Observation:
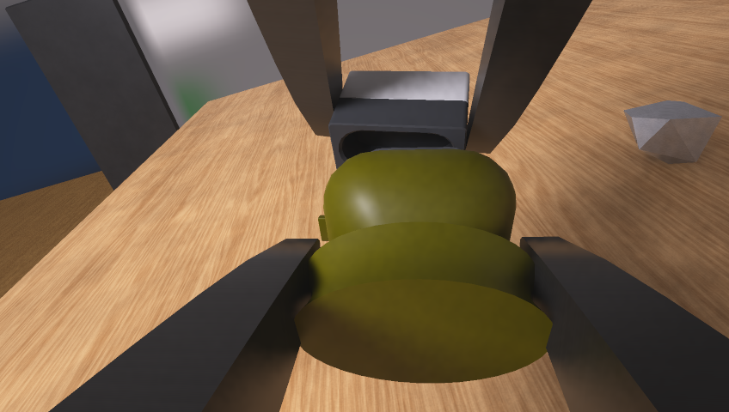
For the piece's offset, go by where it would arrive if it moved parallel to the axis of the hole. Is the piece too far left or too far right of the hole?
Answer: right
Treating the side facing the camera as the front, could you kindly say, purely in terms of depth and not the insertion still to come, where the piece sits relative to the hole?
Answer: In front of it
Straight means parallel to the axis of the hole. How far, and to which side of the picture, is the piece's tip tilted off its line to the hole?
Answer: 6° to the left
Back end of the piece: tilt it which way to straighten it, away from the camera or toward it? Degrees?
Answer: Away from the camera, 9°
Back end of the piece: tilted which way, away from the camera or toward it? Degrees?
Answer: Toward the camera, 9°
